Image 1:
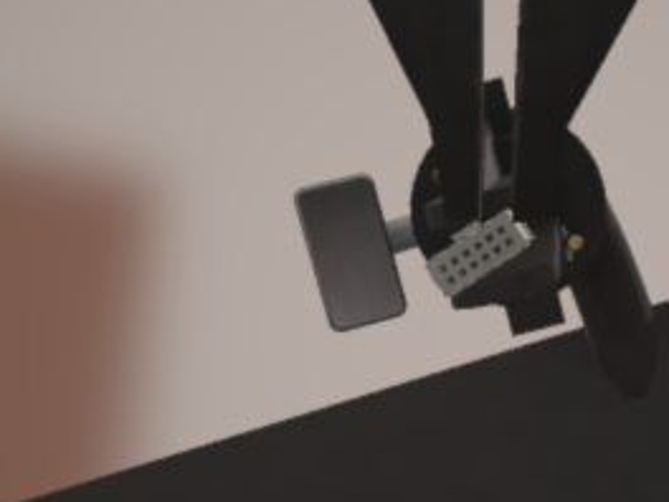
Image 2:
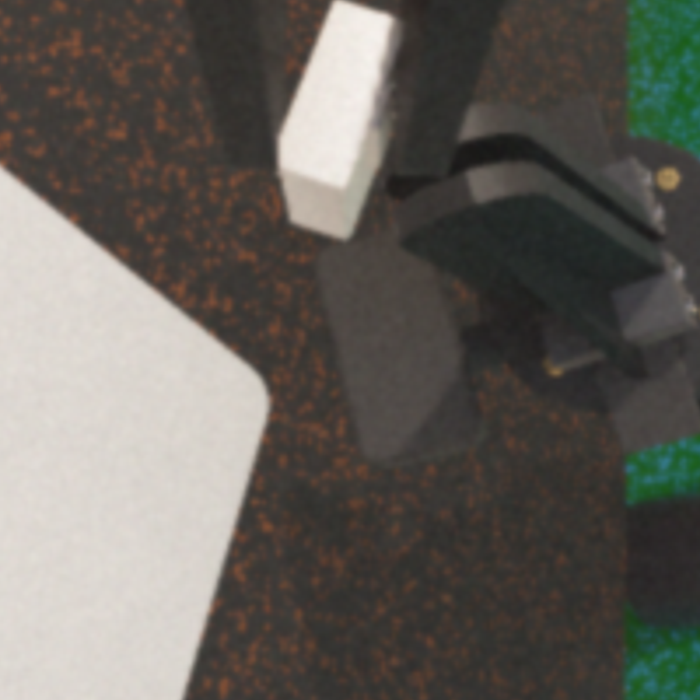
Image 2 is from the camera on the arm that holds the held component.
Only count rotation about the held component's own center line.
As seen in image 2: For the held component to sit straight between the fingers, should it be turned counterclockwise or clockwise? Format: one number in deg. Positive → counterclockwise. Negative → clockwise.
19

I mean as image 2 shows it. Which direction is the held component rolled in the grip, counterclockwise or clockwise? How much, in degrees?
Clockwise, 19°

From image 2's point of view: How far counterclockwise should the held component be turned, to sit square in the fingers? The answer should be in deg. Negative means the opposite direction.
19
